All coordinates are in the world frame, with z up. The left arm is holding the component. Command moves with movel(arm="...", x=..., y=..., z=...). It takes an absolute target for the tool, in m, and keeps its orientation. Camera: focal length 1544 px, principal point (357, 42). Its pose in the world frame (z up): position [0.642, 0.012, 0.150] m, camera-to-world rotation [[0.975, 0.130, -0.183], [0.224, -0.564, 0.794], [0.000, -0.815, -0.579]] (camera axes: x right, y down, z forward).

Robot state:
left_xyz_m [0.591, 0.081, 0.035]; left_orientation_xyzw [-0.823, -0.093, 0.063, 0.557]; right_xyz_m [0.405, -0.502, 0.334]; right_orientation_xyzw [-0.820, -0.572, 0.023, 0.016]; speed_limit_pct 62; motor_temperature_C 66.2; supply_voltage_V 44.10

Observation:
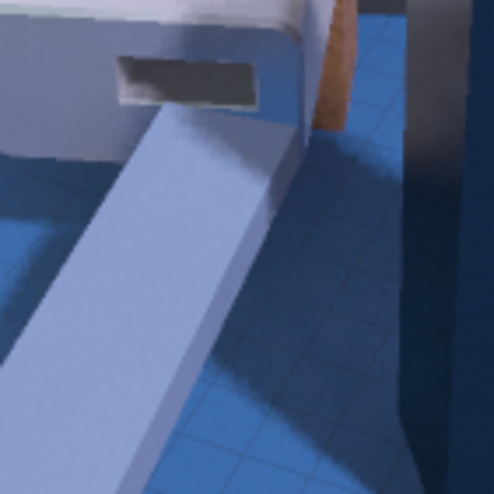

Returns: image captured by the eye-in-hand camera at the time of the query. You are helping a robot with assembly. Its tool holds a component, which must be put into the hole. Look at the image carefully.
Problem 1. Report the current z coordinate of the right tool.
0.334 m
